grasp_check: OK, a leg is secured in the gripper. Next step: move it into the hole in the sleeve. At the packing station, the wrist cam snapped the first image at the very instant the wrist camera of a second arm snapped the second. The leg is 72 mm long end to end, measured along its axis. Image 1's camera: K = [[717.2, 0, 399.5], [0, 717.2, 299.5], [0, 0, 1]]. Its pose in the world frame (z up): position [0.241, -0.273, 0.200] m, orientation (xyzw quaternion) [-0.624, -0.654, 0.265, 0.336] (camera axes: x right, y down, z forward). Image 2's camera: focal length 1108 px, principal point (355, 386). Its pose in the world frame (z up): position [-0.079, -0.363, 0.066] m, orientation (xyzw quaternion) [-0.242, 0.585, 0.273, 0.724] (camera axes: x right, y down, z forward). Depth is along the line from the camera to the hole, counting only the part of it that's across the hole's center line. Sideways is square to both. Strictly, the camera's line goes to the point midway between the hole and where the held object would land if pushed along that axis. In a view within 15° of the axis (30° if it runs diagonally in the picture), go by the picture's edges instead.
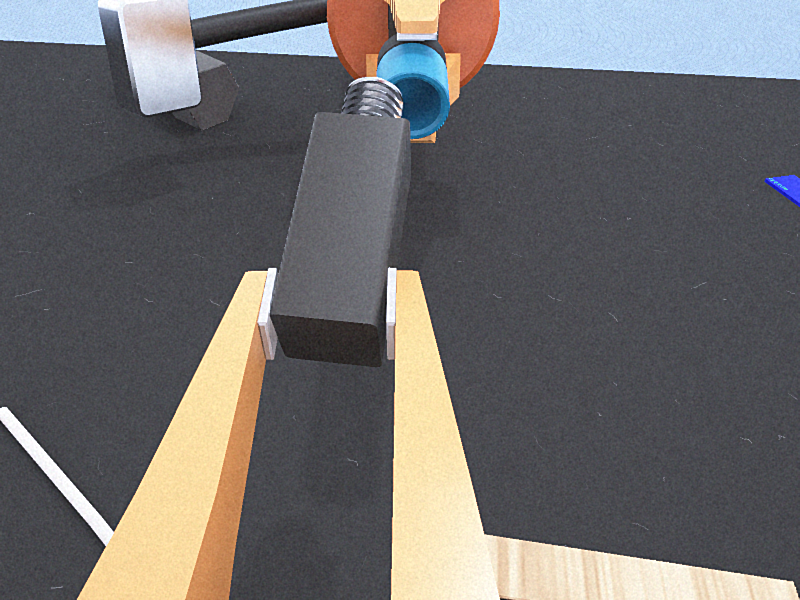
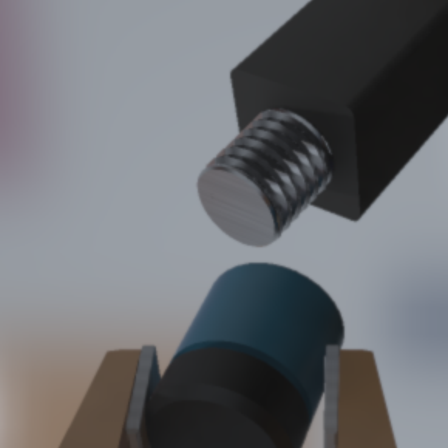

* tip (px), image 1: (374, 97)
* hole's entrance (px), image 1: (412, 107)
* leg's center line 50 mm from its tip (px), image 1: (344, 256)
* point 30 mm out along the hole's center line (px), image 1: (413, 166)
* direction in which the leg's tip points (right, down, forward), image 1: [0.13, -0.88, 0.46]
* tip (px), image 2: (235, 209)
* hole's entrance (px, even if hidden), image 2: (276, 318)
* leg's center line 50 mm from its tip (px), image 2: (398, 43)
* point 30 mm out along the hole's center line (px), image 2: (328, 208)
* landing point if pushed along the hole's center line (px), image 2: (208, 255)
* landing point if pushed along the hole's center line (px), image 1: (376, 75)
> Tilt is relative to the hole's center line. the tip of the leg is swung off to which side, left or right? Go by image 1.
right
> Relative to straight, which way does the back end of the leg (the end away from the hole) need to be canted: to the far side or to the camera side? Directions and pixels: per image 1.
Camera side
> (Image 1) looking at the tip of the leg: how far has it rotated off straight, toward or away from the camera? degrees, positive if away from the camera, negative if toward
-18°
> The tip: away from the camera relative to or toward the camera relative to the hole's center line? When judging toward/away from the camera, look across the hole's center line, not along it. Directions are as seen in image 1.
toward
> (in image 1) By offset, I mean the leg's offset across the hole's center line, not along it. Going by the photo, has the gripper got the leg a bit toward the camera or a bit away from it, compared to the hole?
A bit toward the camera, 9.6 mm.
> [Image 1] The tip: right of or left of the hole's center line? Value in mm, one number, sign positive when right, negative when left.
-10.4
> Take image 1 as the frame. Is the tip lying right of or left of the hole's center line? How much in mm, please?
left, 10.4 mm
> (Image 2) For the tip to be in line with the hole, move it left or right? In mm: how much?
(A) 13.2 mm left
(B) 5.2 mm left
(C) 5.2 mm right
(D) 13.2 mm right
D
